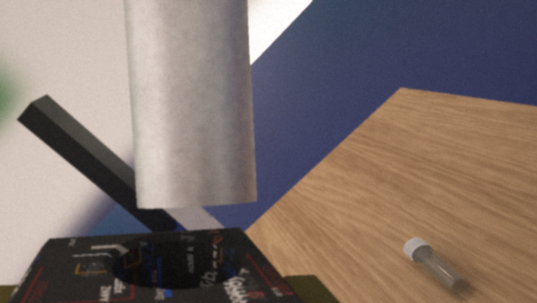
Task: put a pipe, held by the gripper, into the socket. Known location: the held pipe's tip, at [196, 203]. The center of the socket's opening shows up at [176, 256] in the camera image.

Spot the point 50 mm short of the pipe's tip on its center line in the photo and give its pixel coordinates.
[185, 13]

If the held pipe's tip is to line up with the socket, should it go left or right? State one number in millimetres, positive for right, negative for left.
-5.6

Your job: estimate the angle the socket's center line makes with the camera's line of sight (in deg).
67.6°

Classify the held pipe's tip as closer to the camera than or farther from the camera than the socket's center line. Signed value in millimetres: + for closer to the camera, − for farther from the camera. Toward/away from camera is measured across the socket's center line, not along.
-9.2

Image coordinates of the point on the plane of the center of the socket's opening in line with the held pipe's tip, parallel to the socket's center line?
[197, 243]

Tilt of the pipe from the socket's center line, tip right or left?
right

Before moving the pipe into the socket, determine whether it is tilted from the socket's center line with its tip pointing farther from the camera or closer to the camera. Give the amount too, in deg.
closer, 12.5°

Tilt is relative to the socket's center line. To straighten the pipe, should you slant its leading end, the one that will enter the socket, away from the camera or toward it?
away

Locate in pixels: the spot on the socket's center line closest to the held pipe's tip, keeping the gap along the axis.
[175, 213]

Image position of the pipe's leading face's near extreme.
[197, 206]
